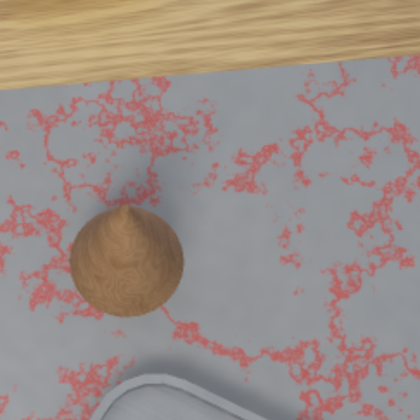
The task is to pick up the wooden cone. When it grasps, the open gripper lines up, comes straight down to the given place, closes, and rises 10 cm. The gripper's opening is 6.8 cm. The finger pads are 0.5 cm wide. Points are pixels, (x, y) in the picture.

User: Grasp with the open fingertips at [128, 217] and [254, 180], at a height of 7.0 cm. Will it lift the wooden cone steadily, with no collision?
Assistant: No.
